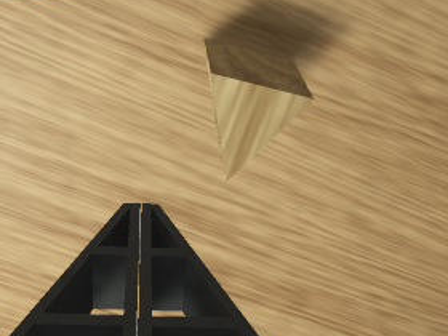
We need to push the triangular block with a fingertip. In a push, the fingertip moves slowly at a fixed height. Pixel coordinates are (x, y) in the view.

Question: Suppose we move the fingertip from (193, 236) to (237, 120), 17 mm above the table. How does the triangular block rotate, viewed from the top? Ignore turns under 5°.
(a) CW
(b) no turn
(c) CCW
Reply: b

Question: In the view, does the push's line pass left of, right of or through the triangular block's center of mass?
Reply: Through it

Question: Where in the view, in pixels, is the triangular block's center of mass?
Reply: (243, 98)
